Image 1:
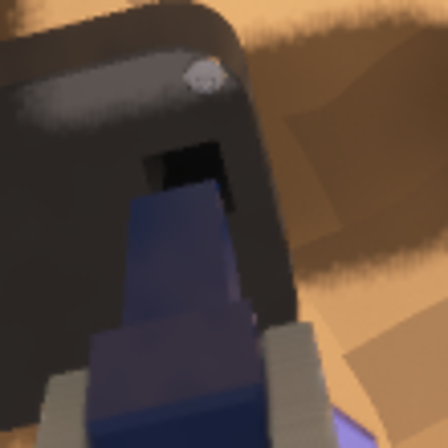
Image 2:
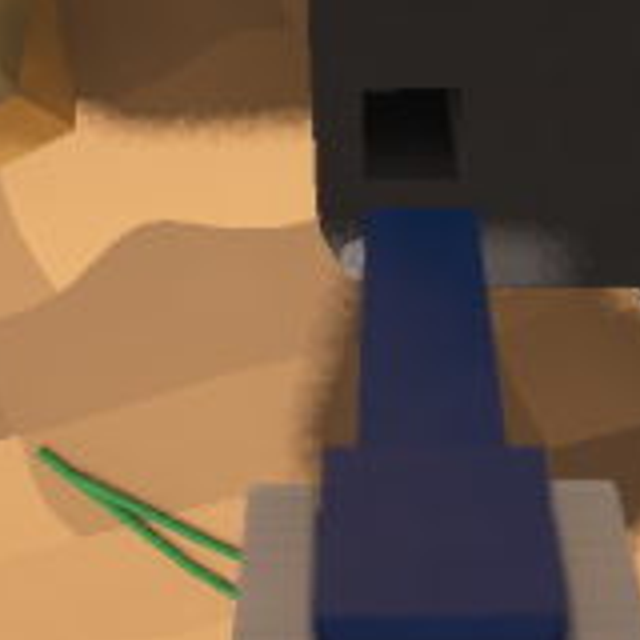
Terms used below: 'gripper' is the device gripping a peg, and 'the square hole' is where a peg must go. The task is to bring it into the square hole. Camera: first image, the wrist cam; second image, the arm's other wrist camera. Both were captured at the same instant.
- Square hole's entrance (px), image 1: (189, 184)
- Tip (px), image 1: (183, 229)
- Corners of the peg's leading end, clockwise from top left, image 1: (130, 199), (215, 179), (235, 258), (152, 278)
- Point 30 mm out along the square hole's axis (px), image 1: (188, 260)
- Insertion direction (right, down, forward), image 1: [0.00, -0.42, 0.91]
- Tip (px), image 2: (420, 258)
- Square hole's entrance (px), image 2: (412, 134)
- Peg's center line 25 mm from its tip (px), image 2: (426, 384)
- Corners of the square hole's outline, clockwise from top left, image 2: (361, 89), (461, 88), (461, 179), (363, 180)
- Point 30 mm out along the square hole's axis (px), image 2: (423, 237)
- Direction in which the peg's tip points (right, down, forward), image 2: [0.02, -0.65, 0.76]
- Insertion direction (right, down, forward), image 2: [0.00, -0.64, 0.76]
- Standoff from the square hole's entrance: 27.6 mm
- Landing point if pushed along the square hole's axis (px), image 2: (410, 160)
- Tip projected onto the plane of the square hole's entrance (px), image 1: (184, 163)

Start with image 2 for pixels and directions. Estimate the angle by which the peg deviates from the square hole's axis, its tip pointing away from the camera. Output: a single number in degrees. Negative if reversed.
-1

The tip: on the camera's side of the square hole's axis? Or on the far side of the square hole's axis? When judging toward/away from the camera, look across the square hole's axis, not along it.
Far side

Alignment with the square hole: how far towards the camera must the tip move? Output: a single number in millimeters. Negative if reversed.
3.4

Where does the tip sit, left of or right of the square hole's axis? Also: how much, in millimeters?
0.5 mm left

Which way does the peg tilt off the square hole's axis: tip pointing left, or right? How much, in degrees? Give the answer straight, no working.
1° right

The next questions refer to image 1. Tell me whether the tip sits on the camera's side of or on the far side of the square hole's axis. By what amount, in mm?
3.3 mm to the camera's side

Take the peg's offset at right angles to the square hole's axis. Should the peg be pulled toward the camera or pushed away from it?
pushed
